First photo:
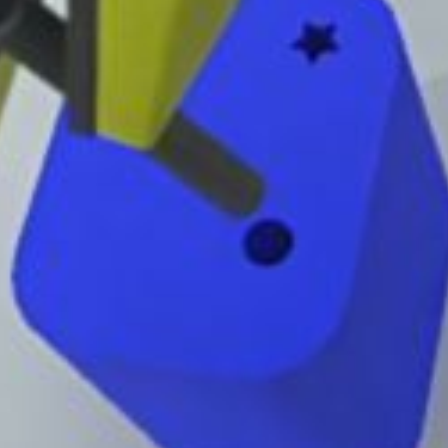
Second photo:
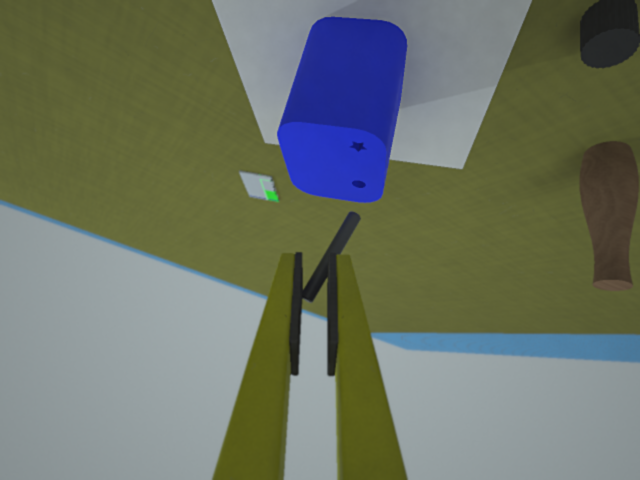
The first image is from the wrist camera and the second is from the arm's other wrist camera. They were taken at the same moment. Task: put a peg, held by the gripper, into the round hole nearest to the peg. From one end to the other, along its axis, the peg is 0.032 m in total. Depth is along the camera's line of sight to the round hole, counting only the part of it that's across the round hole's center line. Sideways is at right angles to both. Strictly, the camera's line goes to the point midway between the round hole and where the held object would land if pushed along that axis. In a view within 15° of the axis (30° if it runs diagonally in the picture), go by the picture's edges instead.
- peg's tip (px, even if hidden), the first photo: (245, 196)
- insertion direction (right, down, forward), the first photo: [0.35, 0.48, 0.80]
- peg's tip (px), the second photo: (355, 214)
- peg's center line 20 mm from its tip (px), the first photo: (100, 86)
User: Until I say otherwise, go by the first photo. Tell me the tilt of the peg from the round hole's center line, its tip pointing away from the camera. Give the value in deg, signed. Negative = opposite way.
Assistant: -10.1
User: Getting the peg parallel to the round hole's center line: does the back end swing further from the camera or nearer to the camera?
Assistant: nearer
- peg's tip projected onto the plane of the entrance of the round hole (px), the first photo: (277, 249)
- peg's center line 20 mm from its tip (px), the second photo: (324, 266)
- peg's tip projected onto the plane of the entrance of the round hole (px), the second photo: (361, 185)
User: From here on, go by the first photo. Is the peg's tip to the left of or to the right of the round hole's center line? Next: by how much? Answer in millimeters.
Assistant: right, 0.4 mm
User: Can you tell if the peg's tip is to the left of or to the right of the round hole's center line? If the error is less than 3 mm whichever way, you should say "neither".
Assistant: neither
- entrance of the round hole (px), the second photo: (358, 184)
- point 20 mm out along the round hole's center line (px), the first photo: (206, 140)
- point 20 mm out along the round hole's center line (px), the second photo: (346, 238)
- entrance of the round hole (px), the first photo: (267, 242)
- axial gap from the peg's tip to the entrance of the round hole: 11.0 mm
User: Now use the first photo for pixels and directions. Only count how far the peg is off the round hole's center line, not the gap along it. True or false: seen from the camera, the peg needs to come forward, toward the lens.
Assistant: False
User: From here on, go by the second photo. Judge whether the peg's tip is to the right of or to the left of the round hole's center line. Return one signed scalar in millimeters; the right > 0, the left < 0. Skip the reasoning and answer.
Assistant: 1.0
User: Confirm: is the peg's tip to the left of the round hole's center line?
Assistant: no
